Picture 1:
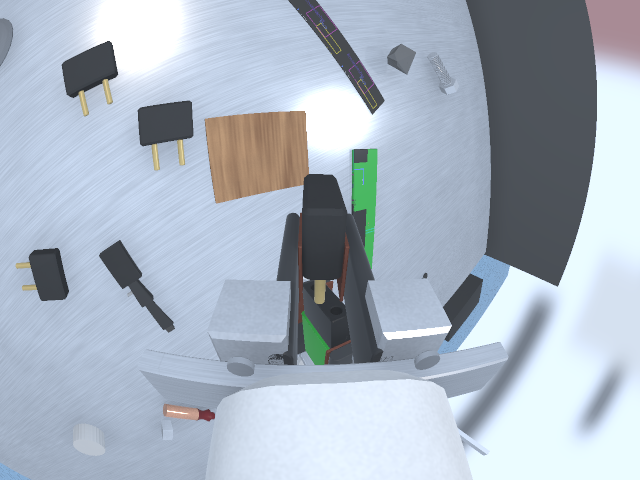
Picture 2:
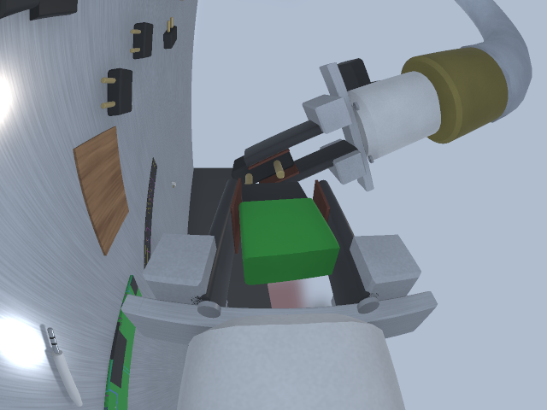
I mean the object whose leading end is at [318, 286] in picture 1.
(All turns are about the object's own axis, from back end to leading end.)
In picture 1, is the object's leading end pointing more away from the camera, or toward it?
away

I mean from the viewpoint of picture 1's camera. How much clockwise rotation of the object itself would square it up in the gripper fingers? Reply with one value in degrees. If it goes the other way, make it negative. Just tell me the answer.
0
